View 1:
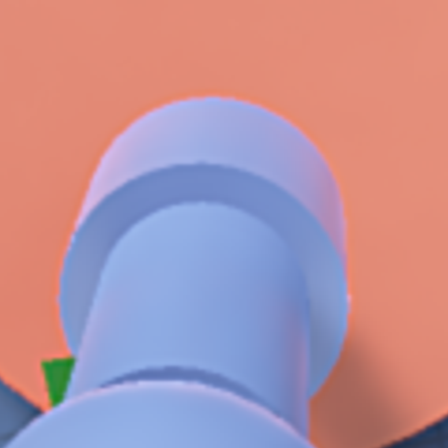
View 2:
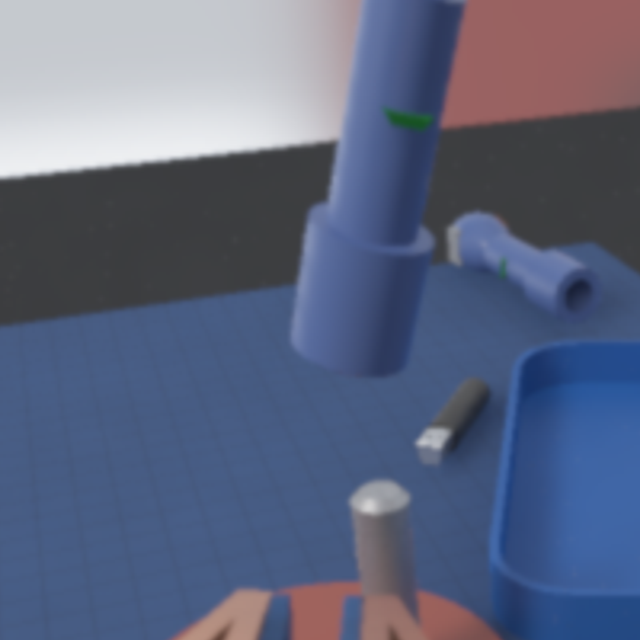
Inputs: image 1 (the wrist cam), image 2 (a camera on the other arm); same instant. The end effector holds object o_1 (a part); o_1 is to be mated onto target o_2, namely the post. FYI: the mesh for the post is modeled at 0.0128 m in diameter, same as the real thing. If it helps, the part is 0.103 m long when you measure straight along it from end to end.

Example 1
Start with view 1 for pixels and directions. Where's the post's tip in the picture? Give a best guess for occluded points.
(268, 255)
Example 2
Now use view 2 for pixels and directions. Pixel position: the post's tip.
(379, 490)
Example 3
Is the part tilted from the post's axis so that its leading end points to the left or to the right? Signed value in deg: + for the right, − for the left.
-16
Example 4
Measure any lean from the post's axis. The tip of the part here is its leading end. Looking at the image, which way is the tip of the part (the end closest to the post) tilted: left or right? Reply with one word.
left
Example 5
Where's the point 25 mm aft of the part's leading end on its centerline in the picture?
(372, 226)
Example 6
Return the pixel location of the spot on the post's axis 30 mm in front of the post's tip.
(365, 360)
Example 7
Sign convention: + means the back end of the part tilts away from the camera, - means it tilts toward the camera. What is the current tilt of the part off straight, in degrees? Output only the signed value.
-4
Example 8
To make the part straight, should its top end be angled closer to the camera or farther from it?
It should be angled farther from the camera.
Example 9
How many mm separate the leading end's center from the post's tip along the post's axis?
35 mm
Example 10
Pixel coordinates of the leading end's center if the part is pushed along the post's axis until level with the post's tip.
(367, 506)
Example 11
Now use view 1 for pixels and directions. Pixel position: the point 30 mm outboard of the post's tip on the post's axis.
(285, 257)
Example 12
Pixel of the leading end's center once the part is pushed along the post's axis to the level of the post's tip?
(206, 228)
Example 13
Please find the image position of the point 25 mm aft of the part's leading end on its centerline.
(204, 305)
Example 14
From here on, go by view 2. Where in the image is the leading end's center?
(350, 349)
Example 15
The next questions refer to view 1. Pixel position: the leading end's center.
(216, 225)
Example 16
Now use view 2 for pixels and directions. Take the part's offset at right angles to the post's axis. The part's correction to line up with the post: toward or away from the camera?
Away
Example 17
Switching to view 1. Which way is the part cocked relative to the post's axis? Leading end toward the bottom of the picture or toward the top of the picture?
up
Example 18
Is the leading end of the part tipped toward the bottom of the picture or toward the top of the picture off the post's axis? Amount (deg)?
16° up
